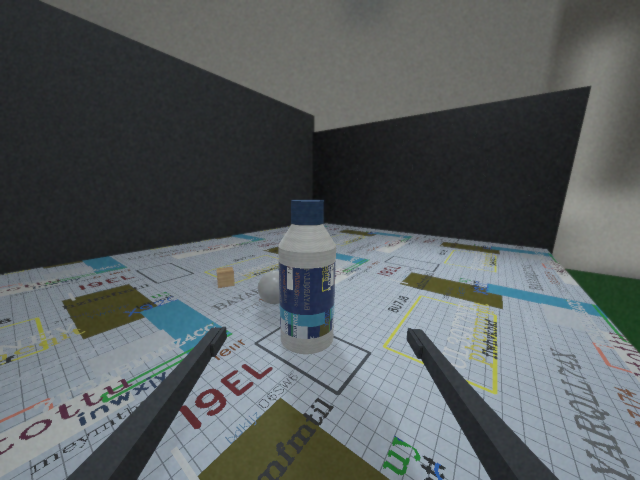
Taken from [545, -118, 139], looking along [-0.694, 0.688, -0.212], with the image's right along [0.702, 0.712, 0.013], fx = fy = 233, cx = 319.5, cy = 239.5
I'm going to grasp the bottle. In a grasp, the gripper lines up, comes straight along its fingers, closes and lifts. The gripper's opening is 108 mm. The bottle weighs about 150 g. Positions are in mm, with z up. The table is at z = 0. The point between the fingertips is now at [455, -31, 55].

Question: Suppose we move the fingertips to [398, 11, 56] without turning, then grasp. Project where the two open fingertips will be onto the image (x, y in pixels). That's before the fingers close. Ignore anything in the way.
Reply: [245, 284] and [366, 285]

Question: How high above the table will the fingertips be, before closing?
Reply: 56 mm

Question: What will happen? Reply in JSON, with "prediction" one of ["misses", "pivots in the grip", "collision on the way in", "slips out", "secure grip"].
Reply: {"prediction": "secure grip"}

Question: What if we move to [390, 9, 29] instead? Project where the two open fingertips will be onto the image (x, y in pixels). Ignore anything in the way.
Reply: [241, 309] and [357, 310]
